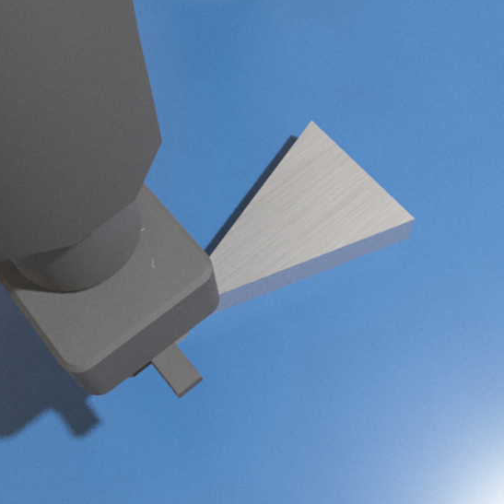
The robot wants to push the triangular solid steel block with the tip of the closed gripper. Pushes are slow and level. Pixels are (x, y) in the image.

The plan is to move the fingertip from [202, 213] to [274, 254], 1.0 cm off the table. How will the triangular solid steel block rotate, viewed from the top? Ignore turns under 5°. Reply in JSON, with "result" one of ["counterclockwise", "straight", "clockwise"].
{"result": "counterclockwise"}
